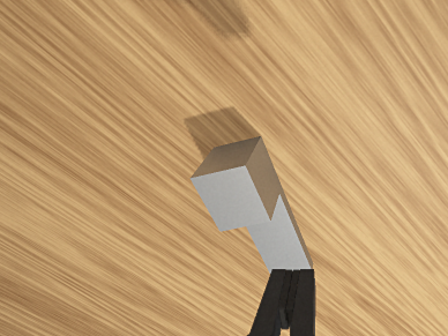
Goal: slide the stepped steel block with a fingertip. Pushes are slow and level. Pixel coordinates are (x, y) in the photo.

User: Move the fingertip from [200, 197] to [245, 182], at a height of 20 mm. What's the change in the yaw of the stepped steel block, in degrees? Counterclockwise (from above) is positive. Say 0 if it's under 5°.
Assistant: -26
